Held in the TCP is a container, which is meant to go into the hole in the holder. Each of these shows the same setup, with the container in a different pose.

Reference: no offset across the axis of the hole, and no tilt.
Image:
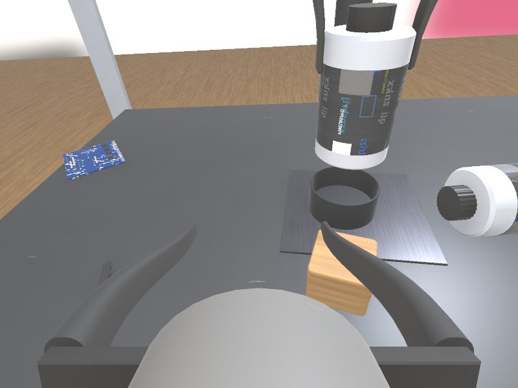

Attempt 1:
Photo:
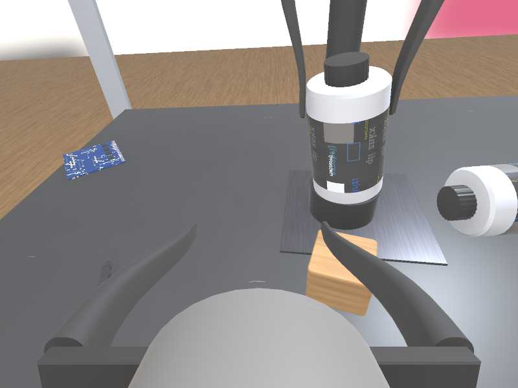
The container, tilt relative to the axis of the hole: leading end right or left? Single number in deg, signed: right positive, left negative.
7.1
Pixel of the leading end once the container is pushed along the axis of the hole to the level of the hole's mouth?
[345, 188]
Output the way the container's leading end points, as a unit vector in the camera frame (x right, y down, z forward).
[0.19, 0.76, 0.62]

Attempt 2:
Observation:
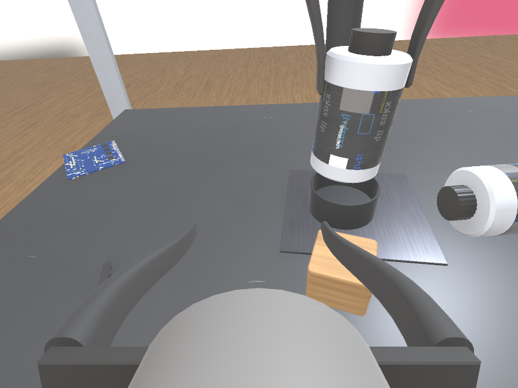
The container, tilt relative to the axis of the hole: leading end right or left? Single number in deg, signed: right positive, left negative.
-4.1
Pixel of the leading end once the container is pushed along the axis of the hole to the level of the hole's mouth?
[340, 183]
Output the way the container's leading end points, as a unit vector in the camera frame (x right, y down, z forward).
[-0.03, 0.81, 0.59]

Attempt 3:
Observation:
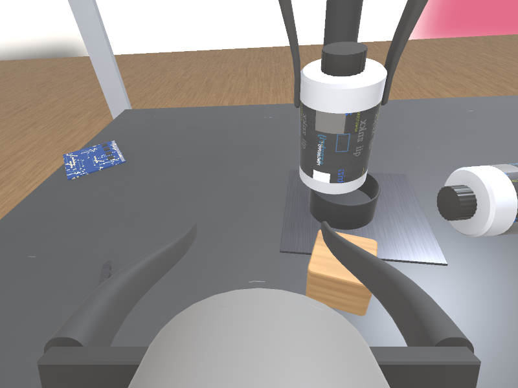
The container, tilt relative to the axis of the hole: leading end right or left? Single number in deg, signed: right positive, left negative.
0.7
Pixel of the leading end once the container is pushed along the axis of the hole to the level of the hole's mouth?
[330, 184]
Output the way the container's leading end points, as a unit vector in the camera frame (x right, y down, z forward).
[0.09, 0.74, 0.67]
